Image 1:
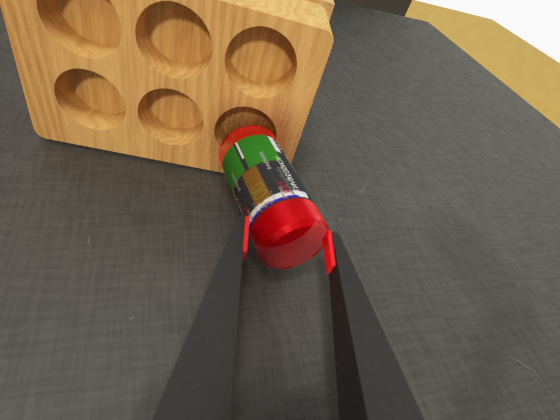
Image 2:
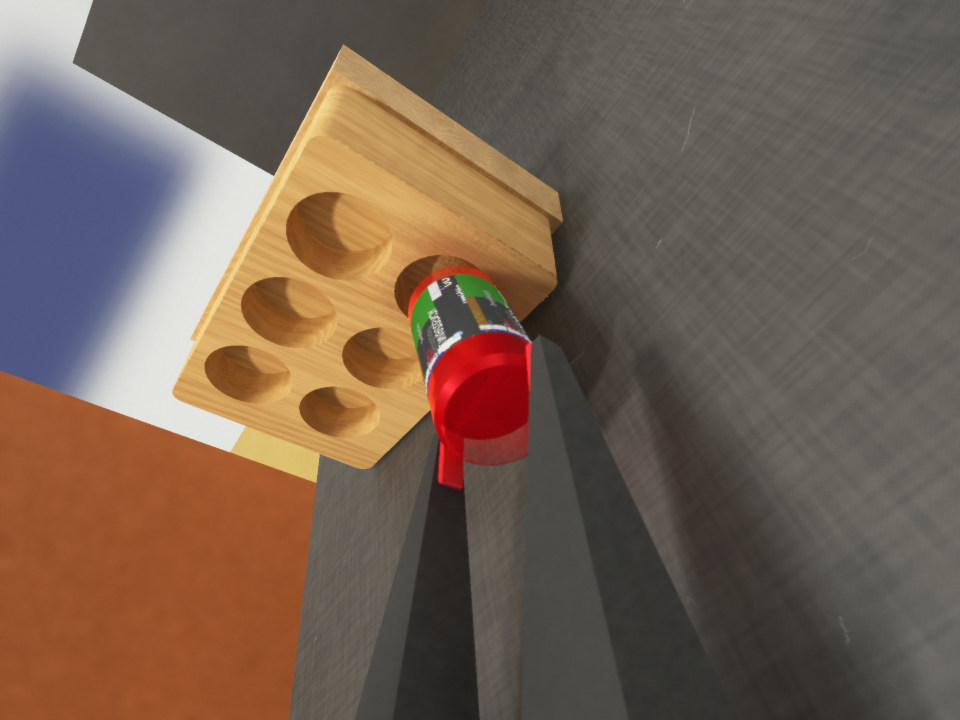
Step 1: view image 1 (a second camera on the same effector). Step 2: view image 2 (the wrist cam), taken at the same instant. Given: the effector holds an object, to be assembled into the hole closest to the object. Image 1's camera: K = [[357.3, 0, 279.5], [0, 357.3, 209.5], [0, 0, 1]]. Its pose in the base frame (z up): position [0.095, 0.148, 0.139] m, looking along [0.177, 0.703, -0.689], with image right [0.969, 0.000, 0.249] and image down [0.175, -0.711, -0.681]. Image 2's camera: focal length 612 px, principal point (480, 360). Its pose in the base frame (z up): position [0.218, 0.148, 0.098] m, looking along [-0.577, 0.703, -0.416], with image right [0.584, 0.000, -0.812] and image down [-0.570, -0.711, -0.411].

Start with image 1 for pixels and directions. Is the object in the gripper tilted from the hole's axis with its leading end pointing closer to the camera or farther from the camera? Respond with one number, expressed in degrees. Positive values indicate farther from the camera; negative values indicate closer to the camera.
-1

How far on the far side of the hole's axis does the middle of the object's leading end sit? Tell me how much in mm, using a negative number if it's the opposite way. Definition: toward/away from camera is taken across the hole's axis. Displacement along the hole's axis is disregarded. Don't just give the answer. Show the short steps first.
Image 1: leading end at (246, 148), hole at (245, 134)
Image 2: leading end at (454, 309), hole at (442, 295)
Let g be the gap along the axis, d the offset away from image 1's camera, and s the offset to the right in image 1
s ≈ 1.4 mm
In image 1 it looks 7.0 mm out along the axis: 0.56 g + 0.83 d - 0.01 s = 7.0
In image 2 it looks 4.2 mm across the axis (right is positive): 0.9 d + 0.43 s = 4.2
Solving: g = 6.6 mm, d = 4.0 mm
Answer: 4.0

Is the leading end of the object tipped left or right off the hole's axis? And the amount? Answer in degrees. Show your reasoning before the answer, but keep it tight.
Leading end at (246, 148)
50 mm back along its center line: (280, 217)
If it were straight, that would be at (238, 217)
The difference has a component of 42.2 px right
At about 2.3 px/mm, that's 42.2 / 2.3 = 18.3 mm
Its tail end leans asin(18.3 / 50) = 21° that way, so its leading end points left
Answer: left, 21°

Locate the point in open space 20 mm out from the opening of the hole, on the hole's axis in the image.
(242, 157)

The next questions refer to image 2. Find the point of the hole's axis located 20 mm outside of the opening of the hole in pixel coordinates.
(440, 335)

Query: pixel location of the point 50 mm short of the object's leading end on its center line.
(485, 380)

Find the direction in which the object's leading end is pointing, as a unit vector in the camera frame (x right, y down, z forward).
[-0.20, -0.44, 0.87]

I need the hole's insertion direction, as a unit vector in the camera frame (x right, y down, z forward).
[0.00, -0.71, 0.70]

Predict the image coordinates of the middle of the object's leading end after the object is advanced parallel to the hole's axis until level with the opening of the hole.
(455, 297)

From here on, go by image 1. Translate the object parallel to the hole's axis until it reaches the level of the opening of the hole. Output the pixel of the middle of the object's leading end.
(247, 141)

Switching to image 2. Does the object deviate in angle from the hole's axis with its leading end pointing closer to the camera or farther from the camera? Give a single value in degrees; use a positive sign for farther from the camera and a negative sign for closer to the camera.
19
